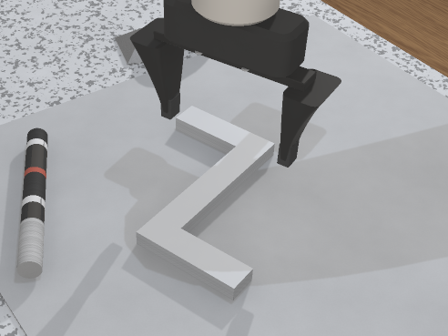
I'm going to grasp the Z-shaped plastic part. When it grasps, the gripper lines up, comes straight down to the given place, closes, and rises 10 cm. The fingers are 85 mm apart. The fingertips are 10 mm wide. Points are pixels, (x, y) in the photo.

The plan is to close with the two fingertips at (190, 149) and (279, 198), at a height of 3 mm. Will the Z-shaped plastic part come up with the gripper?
Yes
